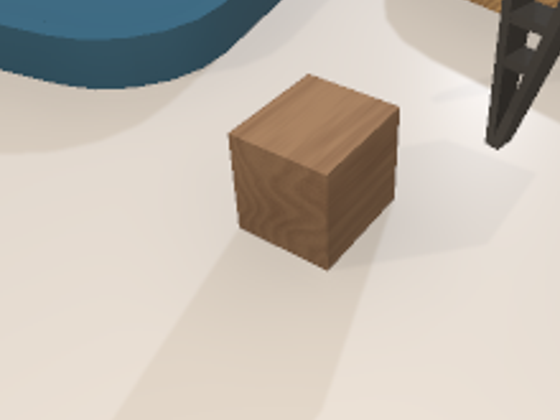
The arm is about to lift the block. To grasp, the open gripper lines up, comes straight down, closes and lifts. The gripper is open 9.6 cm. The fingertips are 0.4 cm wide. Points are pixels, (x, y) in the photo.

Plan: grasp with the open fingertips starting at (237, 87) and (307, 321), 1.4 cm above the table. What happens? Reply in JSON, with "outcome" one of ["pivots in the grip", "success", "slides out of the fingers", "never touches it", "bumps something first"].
{"outcome": "slides out of the fingers"}
